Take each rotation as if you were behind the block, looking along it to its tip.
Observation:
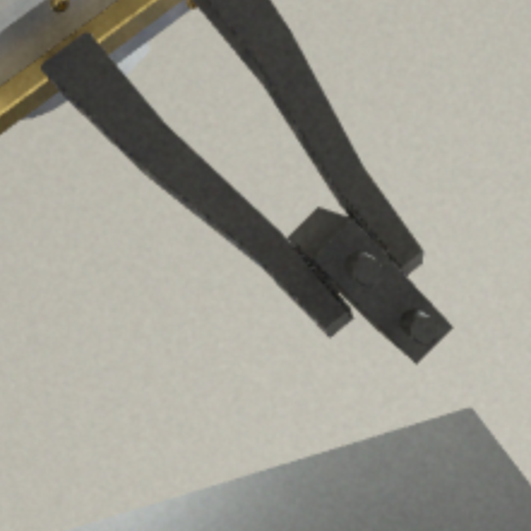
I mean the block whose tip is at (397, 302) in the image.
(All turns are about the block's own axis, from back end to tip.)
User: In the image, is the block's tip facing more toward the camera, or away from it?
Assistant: Toward
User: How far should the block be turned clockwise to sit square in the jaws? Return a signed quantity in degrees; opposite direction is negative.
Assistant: -7
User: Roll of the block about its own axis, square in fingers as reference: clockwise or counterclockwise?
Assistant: Clockwise
